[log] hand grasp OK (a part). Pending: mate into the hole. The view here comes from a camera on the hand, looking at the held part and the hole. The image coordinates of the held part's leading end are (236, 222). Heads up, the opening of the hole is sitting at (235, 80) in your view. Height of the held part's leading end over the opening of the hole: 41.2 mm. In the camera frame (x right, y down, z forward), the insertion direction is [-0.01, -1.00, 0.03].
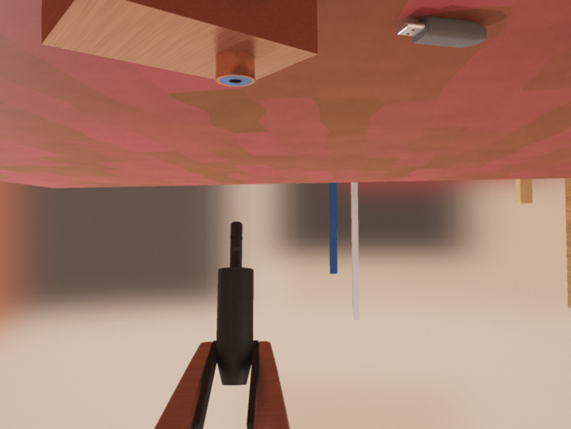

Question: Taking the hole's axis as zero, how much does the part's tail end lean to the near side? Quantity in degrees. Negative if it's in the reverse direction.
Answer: 14
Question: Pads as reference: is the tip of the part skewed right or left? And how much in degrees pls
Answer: 0 degrees
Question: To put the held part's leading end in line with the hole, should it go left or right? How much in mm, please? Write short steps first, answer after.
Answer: Tip at (236, 222), hole at (235, 80)
Gap along the axis ≈ 41.2 mm
Pushed straight in, it lands at (235, 83)
Its miss has a component of 0.3 px right
Scale that way ≈ 3.42 px/mm
Offset = 0.3 / 3.42 = 0.1 mm
Final answer: 0.1 mm left
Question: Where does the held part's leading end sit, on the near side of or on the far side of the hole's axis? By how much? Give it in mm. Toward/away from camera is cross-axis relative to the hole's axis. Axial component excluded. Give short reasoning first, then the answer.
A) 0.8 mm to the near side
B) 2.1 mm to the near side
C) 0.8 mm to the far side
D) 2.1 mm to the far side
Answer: Tip at (236, 222), hole at (235, 80)
Gap along the axis ≈ 41.2 mm
Pushed straight in, it lands at (235, 83)
Its miss has a component of 2.1 px to the far side
Scale that way ≈ 1.0 px/mm
Offset = 2.1 / 1.0 = 2.1 mm
Final answer: D
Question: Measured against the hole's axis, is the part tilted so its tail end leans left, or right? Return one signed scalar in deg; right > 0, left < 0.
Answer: -1
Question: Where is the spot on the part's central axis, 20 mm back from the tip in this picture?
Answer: (235, 291)
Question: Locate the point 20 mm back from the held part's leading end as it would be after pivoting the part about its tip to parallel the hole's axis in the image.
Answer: (236, 290)
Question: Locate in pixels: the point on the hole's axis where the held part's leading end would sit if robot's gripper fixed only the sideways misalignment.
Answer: (236, 222)
